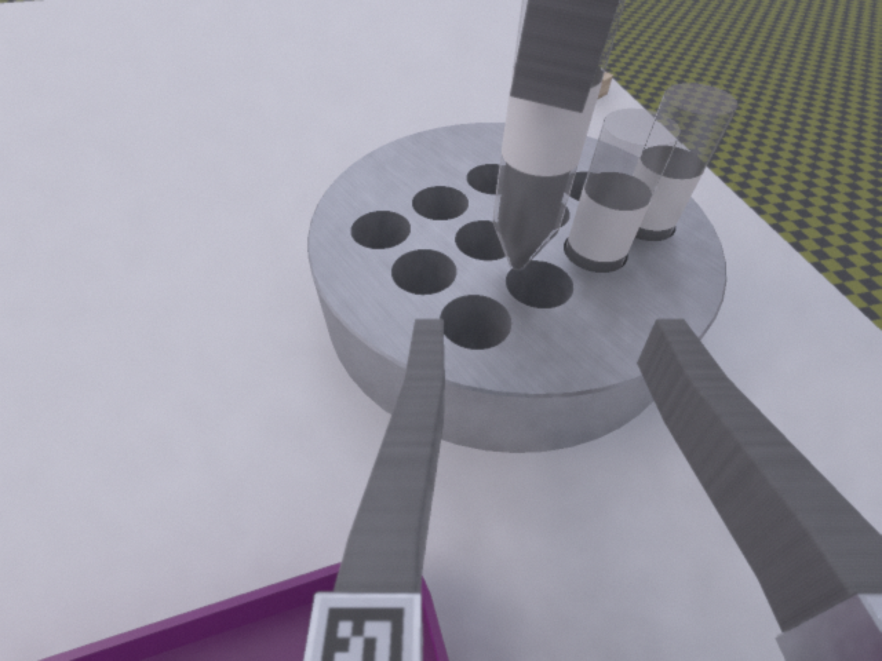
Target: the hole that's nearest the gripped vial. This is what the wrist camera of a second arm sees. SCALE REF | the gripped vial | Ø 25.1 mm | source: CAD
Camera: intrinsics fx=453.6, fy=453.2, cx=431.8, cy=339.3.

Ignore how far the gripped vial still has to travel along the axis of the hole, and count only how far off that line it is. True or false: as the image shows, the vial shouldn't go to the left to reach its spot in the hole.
True
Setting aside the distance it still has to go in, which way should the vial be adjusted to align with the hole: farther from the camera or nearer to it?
Nearer
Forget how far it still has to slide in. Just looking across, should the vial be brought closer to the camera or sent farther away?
closer
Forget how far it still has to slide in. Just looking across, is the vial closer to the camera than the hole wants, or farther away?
farther away
